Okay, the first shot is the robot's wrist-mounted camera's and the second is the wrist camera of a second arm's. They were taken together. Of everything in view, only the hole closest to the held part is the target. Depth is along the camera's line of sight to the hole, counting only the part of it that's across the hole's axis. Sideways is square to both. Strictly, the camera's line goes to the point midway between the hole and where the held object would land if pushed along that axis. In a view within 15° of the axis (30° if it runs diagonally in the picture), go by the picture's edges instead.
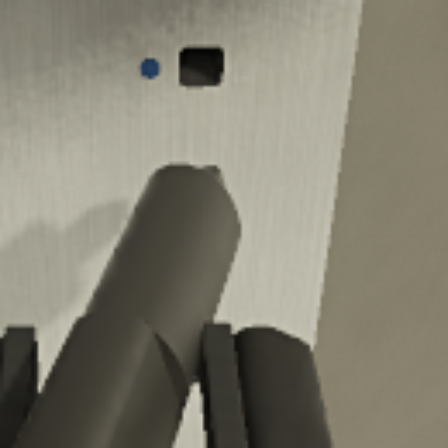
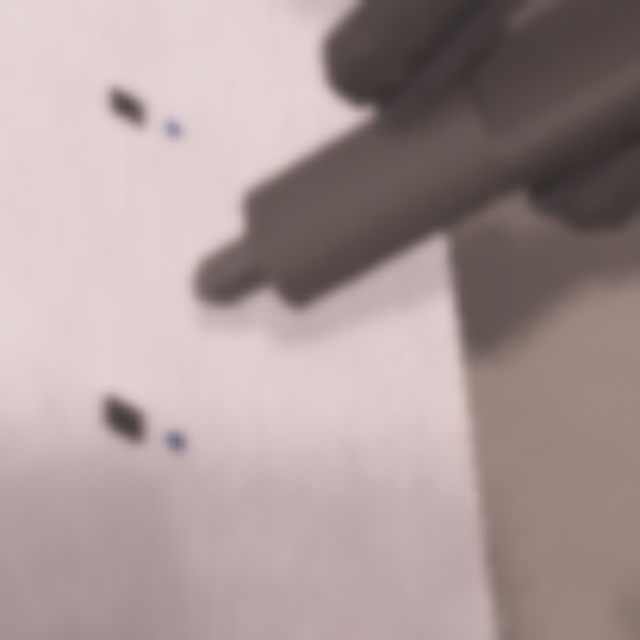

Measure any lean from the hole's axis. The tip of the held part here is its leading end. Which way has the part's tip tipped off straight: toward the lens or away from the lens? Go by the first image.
Away from the lens, by 3°.
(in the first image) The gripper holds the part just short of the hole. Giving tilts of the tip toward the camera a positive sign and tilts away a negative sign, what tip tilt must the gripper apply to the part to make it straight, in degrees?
+3°
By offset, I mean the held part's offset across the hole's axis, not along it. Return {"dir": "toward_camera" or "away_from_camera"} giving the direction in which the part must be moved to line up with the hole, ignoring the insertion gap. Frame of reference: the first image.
{"dir": "toward_camera"}
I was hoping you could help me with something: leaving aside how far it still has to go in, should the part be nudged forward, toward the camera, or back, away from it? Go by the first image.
forward
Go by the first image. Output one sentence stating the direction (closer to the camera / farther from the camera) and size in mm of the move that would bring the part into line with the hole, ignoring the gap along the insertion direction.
Move it 5.5 mm closer to the camera.
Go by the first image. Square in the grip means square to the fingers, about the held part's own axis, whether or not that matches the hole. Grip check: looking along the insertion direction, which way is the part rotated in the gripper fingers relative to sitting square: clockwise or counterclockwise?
Counterclockwise
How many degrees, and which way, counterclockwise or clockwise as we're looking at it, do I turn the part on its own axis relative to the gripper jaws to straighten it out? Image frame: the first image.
17 degrees clockwise
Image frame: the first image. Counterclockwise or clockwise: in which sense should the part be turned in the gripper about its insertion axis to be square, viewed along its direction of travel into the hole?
Clockwise
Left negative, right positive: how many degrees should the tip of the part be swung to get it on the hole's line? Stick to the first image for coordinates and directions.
-16°
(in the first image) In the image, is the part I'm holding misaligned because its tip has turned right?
Yes
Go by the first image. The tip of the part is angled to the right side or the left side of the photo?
It is angled to the right side.
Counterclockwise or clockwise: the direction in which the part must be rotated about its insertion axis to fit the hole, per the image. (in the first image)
clockwise
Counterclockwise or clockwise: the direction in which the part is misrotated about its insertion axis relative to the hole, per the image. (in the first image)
counterclockwise
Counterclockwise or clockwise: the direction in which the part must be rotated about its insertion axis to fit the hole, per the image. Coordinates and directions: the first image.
clockwise
